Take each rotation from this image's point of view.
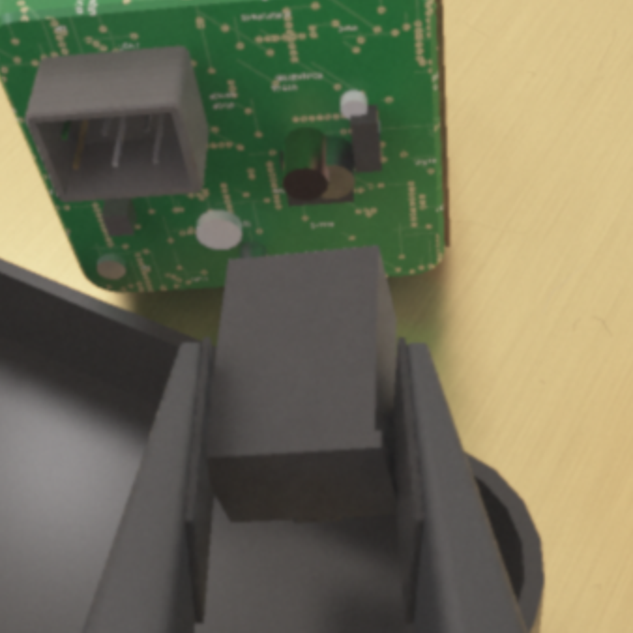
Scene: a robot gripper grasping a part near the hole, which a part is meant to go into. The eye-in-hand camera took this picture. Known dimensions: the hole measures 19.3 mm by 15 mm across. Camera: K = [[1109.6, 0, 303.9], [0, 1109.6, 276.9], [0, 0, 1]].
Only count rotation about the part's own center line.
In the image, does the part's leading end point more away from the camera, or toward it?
Away
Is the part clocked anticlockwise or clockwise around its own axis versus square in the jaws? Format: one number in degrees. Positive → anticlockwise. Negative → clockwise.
12.1
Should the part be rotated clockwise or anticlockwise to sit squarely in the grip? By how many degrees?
Clockwise, 12.1°
